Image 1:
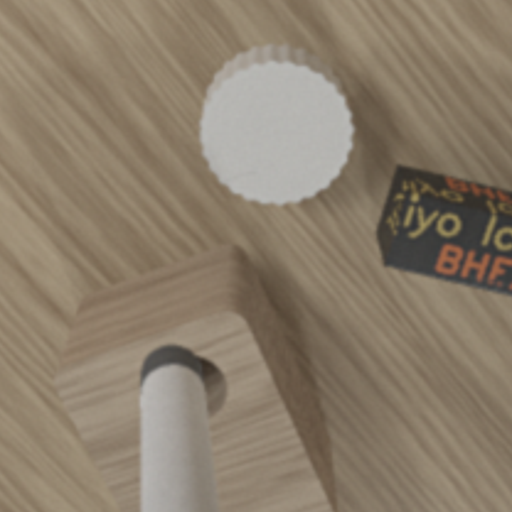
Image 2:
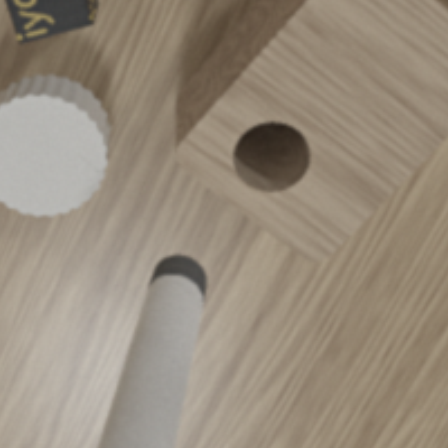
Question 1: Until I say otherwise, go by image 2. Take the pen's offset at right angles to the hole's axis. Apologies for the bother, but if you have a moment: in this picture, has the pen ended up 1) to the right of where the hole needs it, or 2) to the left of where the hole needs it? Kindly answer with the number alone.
2

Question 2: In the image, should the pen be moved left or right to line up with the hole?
Right

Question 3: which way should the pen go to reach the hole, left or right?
right

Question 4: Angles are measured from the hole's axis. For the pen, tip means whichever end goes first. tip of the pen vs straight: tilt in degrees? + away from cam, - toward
+4.0°

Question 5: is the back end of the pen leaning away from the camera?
no

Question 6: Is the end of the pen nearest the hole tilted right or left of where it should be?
right

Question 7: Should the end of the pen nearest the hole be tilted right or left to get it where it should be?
left

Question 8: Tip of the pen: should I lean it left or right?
Left.

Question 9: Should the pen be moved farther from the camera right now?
No

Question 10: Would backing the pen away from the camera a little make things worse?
Yes

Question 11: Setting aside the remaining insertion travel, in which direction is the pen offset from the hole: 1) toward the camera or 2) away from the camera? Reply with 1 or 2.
2
